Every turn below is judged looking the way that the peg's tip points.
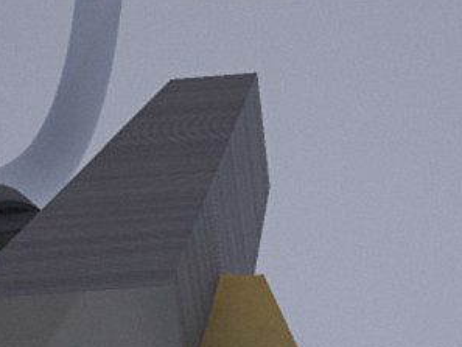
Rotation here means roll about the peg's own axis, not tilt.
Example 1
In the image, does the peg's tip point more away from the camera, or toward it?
Away

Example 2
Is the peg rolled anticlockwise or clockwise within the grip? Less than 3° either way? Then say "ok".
Anticlockwise

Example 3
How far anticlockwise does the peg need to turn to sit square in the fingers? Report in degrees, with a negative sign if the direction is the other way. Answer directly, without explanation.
-4.2
